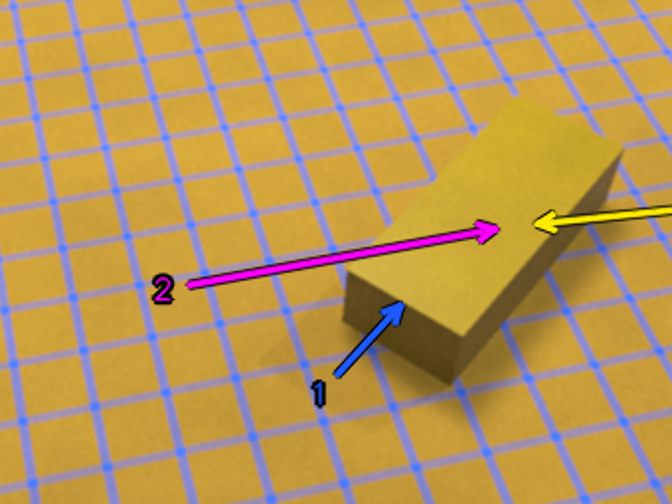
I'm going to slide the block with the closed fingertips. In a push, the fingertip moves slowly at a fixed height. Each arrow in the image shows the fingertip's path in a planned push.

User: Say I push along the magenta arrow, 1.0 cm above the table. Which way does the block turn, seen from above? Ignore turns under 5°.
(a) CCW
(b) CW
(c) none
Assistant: a
